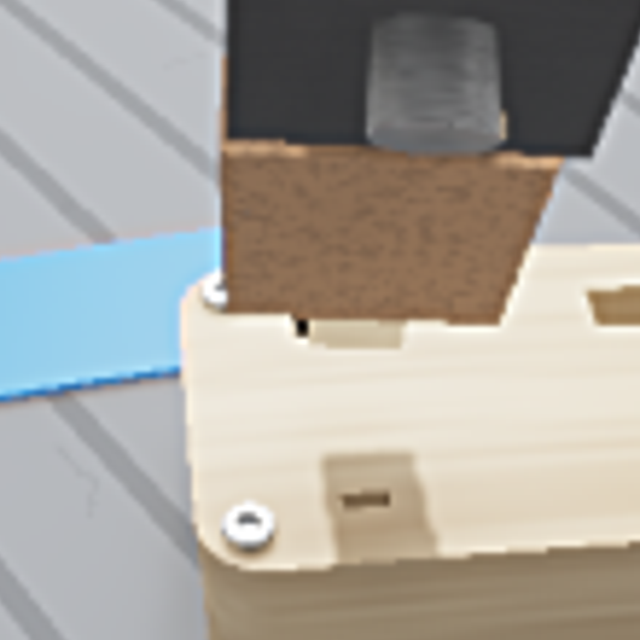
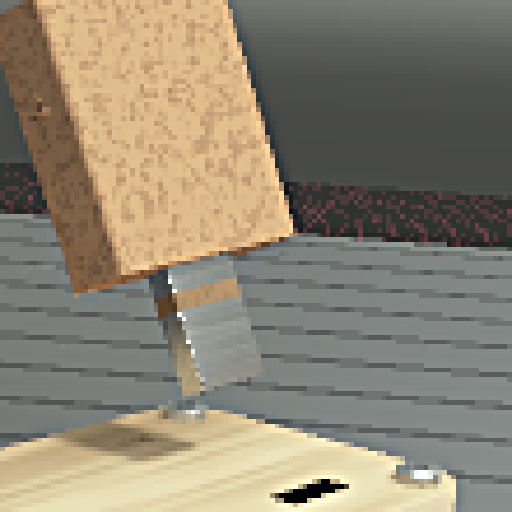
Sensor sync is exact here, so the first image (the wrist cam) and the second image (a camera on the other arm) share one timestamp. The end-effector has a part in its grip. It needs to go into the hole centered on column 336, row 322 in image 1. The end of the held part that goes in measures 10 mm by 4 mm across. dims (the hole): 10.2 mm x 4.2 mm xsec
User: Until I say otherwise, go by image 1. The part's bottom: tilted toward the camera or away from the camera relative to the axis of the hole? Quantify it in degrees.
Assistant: Away, 24°
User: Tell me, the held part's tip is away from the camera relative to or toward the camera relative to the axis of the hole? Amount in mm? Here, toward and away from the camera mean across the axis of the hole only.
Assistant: Toward, 13 mm
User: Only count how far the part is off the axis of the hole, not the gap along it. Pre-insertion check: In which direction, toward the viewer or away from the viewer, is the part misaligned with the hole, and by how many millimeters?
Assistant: Toward the viewer, 13 mm
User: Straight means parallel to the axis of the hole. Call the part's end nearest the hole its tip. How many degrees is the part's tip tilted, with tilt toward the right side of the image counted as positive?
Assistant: -3°
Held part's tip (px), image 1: (354, 332)
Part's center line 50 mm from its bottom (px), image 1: (395, 87)
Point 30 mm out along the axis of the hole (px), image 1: (335, 112)
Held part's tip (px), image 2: (225, 385)
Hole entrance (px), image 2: (310, 491)
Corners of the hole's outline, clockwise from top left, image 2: (268, 497), (324, 478), (352, 486), (296, 505)
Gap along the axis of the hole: 10 mm
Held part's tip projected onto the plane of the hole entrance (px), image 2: (223, 467)
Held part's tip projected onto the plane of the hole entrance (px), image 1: (354, 400)
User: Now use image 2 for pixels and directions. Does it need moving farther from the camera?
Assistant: No.
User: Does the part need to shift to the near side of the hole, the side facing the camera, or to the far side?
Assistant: near
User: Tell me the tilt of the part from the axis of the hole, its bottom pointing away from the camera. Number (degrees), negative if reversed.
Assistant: -16
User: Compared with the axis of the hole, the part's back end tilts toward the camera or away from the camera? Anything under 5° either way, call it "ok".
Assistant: Away
